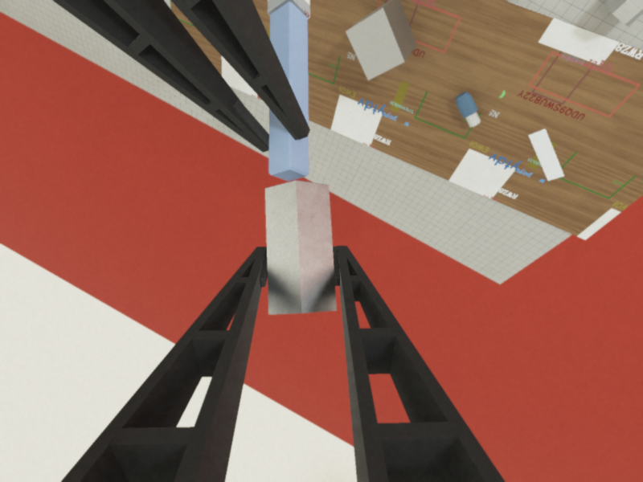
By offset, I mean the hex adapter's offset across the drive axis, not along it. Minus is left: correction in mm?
-4 mm

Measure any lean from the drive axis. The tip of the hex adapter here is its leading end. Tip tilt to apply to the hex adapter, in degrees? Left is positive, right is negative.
-2°

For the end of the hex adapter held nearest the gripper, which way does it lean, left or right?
right

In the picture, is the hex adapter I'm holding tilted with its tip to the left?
Yes

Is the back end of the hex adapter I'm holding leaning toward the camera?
Yes.
